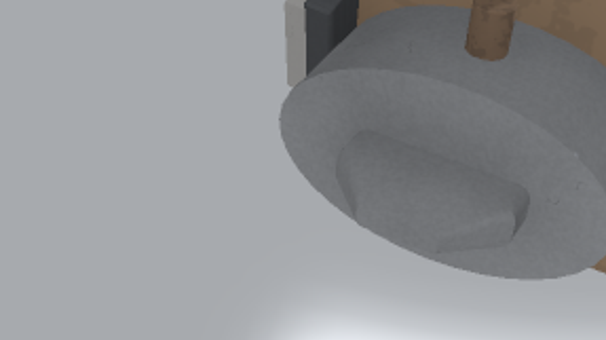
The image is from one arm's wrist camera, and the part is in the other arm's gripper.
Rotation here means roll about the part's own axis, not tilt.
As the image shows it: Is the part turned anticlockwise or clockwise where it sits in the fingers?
anticlockwise
